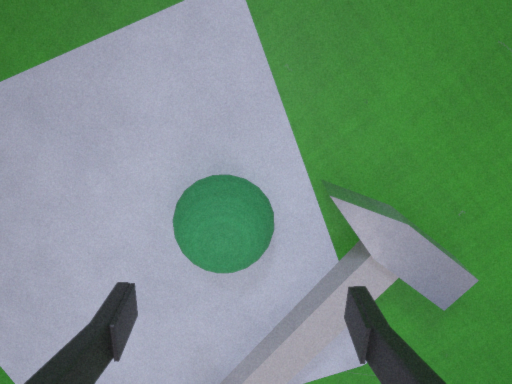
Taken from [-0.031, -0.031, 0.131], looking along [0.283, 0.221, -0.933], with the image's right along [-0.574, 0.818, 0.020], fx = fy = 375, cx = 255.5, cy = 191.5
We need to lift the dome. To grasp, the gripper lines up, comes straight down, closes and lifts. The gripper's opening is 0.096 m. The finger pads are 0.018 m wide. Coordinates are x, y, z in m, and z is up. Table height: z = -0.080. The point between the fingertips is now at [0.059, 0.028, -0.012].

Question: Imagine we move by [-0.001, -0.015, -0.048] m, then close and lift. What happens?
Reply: It slips out of the fingers as they lift.

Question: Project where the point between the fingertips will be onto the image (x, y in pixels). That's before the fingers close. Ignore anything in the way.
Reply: [222, 233]

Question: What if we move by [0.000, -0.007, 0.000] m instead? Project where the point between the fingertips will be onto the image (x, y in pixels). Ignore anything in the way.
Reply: [229, 293]

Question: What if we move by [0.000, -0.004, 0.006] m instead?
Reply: [234, 304]
